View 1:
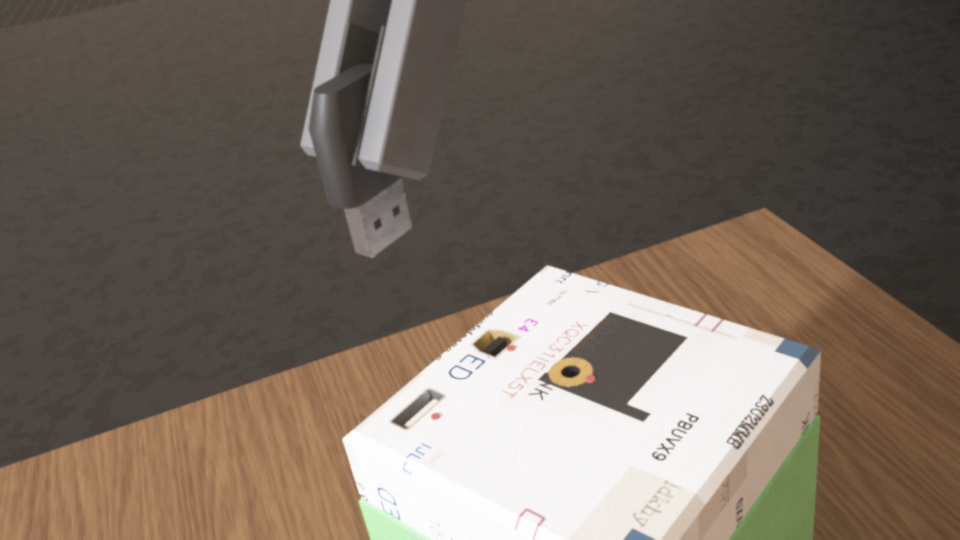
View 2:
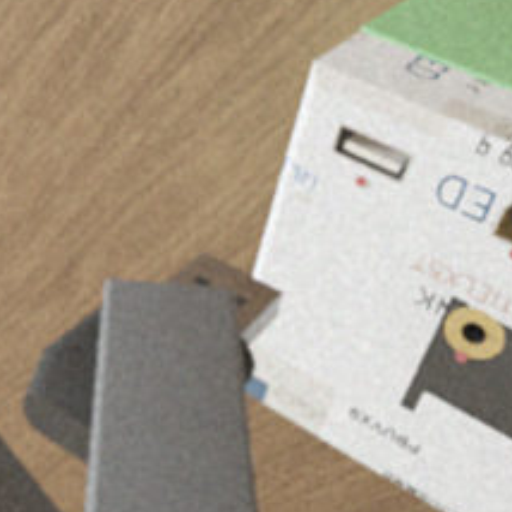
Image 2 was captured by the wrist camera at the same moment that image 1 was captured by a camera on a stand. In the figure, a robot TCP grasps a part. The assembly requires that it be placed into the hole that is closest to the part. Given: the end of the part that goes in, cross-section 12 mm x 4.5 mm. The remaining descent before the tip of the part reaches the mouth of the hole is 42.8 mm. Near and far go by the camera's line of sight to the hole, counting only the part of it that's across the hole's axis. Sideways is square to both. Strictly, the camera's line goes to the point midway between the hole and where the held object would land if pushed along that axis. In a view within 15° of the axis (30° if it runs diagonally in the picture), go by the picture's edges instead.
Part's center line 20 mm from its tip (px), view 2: (148, 366)
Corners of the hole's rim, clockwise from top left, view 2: (341, 124), (411, 156), (401, 182), (332, 150)
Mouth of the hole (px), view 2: (371, 153)
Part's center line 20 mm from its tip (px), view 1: (361, 147)
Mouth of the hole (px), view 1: (417, 408)
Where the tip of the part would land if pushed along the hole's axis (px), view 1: (424, 407)
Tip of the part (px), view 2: (240, 284)
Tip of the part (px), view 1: (384, 240)

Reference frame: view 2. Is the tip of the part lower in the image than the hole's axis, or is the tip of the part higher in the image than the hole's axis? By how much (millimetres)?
2 mm lower

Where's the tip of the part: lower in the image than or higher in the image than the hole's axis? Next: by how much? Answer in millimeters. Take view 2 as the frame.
2 mm lower

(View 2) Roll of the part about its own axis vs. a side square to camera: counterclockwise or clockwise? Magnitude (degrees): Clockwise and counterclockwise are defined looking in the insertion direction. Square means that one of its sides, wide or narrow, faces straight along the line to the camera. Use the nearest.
28 degrees counterclockwise
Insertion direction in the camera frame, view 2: [0.57, -0.46, 0.68]

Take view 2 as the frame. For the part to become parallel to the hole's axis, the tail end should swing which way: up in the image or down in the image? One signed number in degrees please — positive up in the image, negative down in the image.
0

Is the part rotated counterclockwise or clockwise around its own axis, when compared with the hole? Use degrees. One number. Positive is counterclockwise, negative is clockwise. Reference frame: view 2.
3
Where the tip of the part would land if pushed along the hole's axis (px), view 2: (375, 161)
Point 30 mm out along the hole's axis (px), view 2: (282, 231)
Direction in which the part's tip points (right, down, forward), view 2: [0.57, -0.46, 0.68]
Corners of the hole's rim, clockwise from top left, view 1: (390, 421), (428, 388), (444, 395), (406, 429)
